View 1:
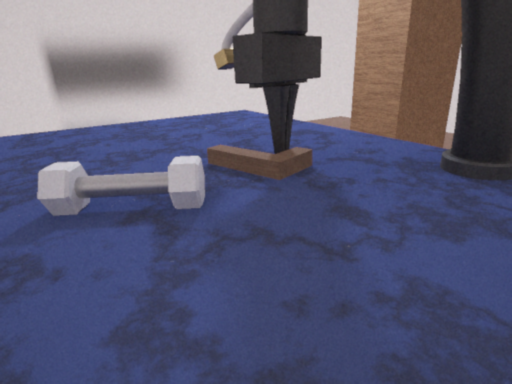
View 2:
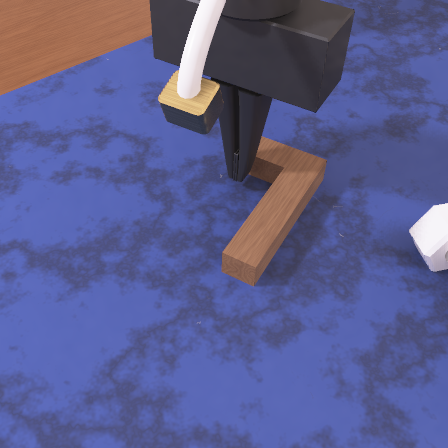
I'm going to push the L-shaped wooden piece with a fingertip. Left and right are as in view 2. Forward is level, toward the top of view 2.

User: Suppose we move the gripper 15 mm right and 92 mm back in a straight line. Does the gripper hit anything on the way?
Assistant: Yes
